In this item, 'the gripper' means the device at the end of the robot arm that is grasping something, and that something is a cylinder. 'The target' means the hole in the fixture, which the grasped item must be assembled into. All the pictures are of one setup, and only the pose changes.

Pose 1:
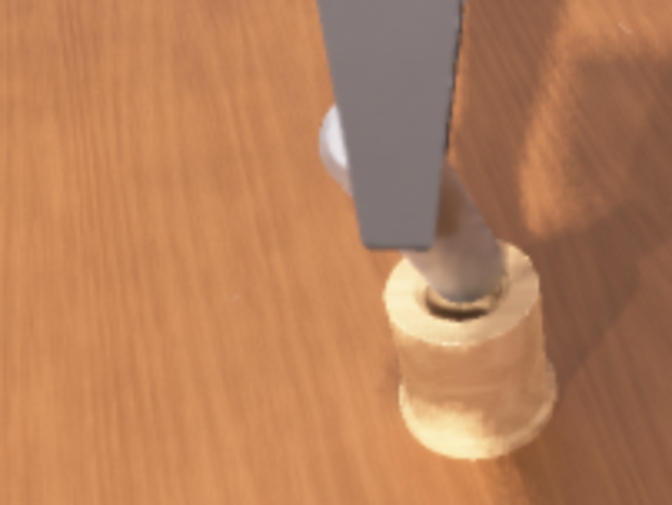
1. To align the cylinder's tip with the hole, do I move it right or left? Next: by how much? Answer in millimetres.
left, 1.6 mm
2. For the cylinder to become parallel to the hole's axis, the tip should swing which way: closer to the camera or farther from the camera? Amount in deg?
closer, 28.9°
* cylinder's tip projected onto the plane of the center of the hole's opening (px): (469, 282)
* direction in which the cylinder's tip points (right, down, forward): [0.09, 0.17, 0.98]

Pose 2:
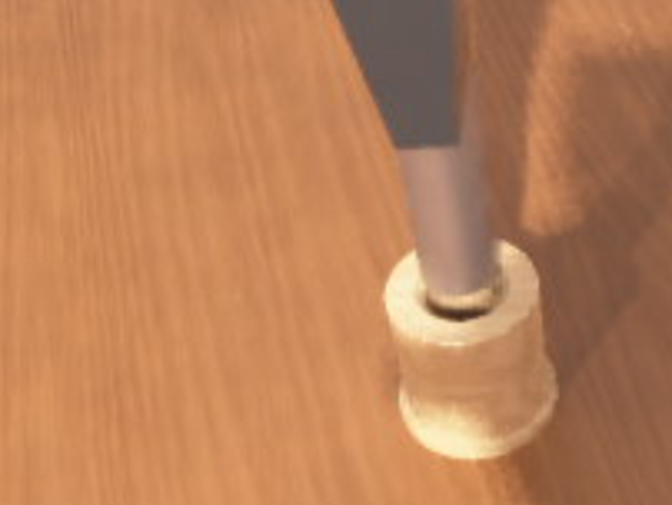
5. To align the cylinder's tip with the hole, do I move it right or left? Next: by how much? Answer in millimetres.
0.0 mm
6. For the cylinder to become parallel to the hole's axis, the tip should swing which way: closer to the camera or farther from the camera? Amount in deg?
0.0°
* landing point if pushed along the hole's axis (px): (461, 286)
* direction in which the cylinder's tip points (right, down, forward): [0.02, 0.64, 0.77]

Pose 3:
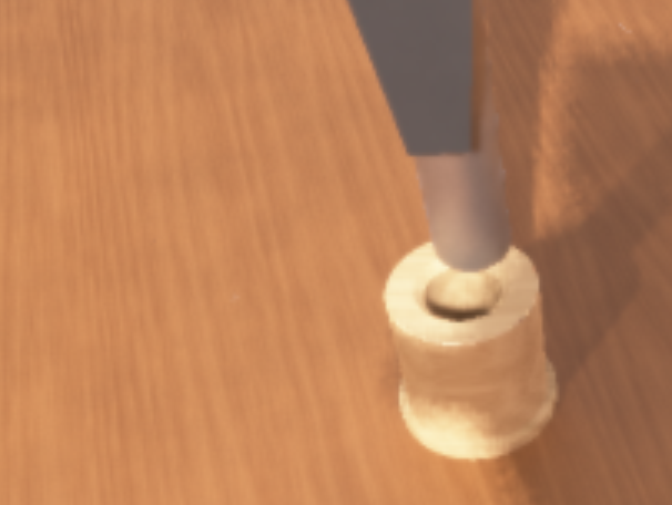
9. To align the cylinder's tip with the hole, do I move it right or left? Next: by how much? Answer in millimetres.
left, 3.5 mm
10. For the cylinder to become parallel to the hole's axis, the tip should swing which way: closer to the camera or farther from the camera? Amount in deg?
closer, 9.3°
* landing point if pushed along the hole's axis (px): (476, 269)
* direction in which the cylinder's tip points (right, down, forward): [0.02, 0.51, 0.86]

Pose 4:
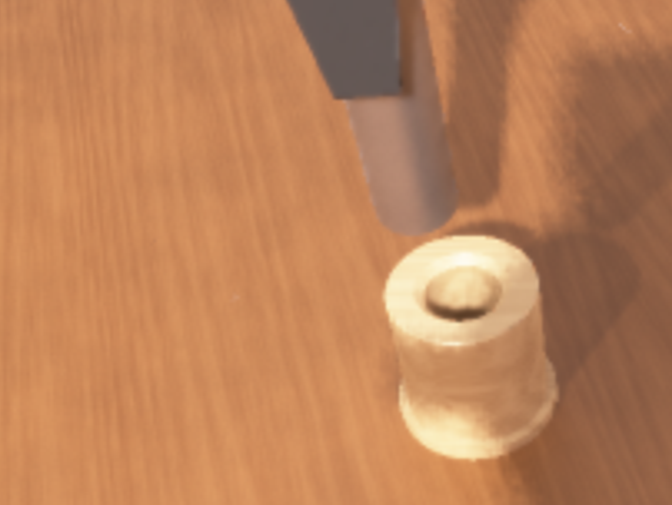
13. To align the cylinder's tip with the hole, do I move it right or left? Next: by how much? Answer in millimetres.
right, 5.9 mm
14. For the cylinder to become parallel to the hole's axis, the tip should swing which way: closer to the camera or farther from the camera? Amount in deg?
closer, 8.7°
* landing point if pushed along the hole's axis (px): (432, 287)
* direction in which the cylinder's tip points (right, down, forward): [0.02, 0.51, 0.86]

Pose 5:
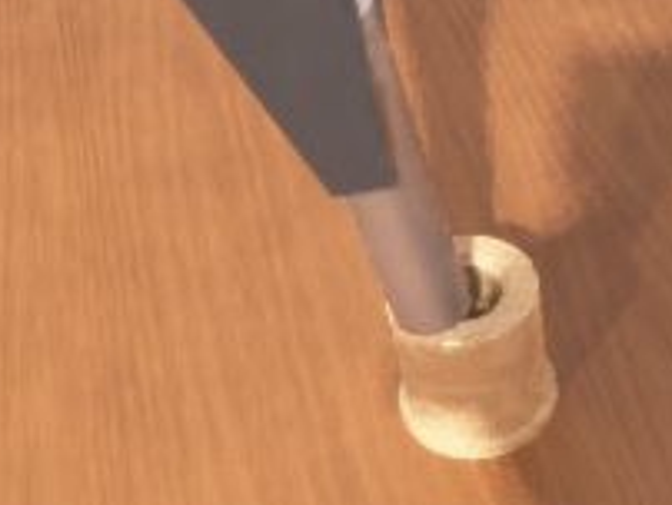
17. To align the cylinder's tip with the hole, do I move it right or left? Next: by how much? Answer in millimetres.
right, 6.2 mm
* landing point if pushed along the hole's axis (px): (436, 321)
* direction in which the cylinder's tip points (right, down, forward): [0.14, 0.63, 0.77]

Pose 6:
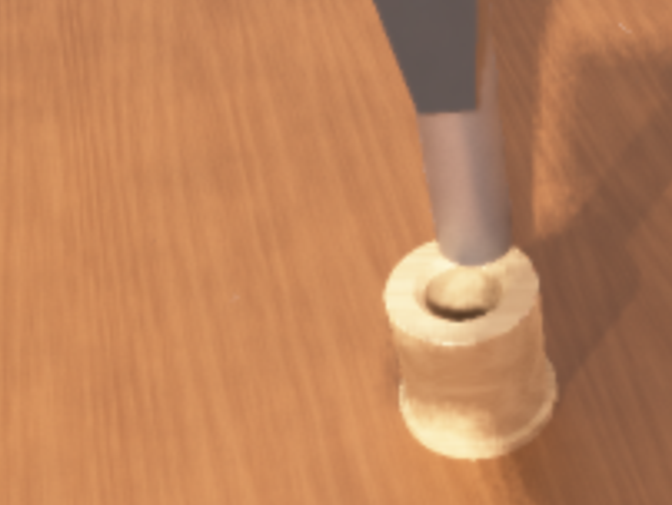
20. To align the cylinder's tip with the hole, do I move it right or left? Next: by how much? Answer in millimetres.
left, 4.1 mm
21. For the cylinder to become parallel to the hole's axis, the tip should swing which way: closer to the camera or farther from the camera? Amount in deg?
farther, 2.5°
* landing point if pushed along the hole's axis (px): (477, 254)
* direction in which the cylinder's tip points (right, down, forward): [0.03, 0.67, 0.74]

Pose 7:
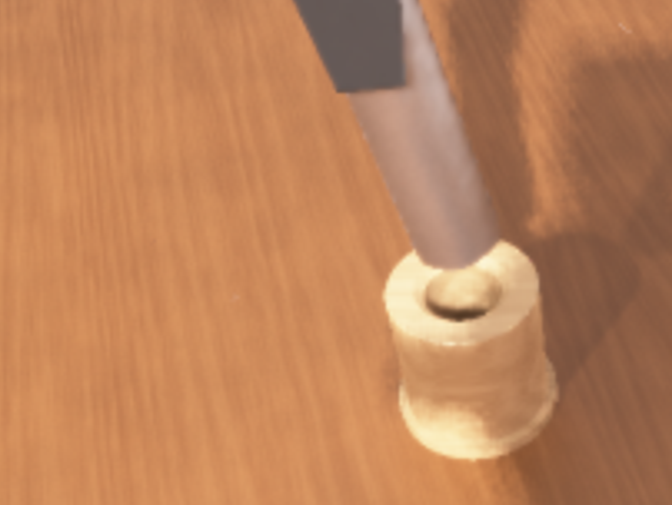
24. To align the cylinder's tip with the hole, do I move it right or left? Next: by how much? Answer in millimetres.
left, 1.2 mm
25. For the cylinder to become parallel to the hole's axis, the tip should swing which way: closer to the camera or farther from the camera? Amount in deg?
farther, 4.3°
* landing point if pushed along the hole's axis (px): (476, 340)
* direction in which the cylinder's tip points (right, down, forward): [0.21, 0.65, 0.73]

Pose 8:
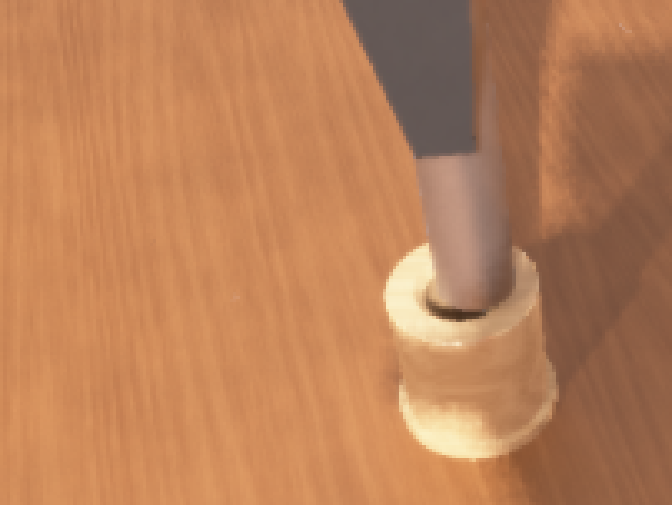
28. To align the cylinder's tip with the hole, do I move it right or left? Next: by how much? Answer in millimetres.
left, 3.0 mm
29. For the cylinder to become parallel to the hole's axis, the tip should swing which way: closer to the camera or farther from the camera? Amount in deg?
farther, 2.3°
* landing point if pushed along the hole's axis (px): (478, 301)
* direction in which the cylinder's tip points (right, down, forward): [0.03, 0.67, 0.74]
